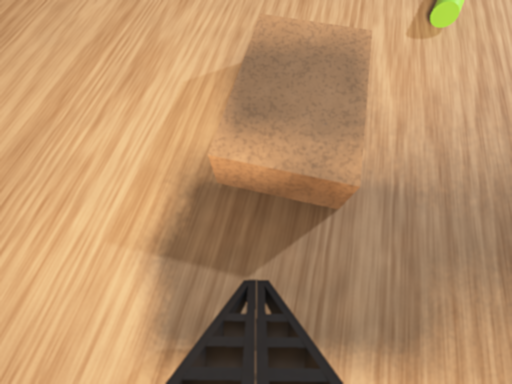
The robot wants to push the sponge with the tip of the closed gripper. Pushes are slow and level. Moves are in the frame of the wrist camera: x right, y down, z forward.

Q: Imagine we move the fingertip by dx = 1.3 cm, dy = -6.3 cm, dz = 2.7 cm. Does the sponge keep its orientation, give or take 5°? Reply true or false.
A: true

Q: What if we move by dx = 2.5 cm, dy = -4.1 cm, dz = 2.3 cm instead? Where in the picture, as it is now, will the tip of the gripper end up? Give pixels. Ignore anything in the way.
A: [310, 178]

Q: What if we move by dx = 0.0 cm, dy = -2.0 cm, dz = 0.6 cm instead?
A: [256, 230]

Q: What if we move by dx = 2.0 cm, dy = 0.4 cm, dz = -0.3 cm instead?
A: [312, 302]

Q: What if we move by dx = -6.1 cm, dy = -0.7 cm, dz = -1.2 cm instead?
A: [66, 279]

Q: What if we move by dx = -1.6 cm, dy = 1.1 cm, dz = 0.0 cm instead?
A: [211, 316]
